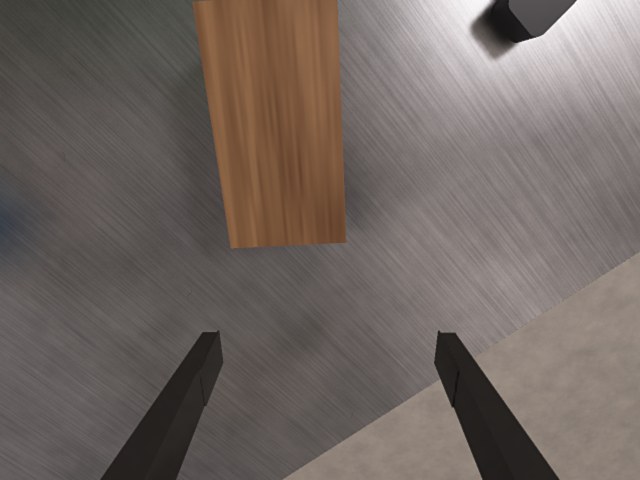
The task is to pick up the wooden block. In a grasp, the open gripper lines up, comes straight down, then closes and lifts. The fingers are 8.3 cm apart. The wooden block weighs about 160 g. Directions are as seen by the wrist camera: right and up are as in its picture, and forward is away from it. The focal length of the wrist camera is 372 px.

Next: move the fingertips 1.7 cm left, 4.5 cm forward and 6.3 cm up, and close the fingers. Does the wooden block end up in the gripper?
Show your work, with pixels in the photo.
Open fingertips: (210, 197) and (374, 196)
Their height above the table: 2.1 cm
Way in: clear.
The fingers overlap it by 4.2 cm from their tips.
Width at the pads: 4.7 cm
Once gripped, the pads press on it head-on.
Weight: about 160 g
Center of mass: (286, 128), 3.4 cm horizontally from the middle of where it's gripped
The pads can hold that.
Answer: Yes.
